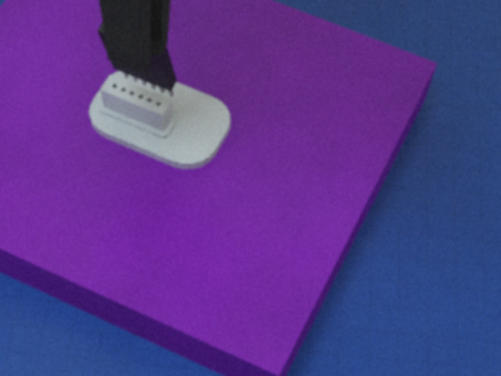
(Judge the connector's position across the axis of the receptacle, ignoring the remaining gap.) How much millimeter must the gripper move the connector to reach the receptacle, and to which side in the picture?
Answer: 4.8 mm to the left

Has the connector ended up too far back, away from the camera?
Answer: No

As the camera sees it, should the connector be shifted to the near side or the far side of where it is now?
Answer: the far side

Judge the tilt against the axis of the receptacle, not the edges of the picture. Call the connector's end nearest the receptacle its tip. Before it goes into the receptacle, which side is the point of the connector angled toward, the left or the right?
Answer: It's angled toward the right.

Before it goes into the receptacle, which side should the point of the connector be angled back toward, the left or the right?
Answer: It should be angled back toward the left.

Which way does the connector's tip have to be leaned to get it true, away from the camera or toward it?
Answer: Toward

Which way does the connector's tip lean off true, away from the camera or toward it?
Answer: Away
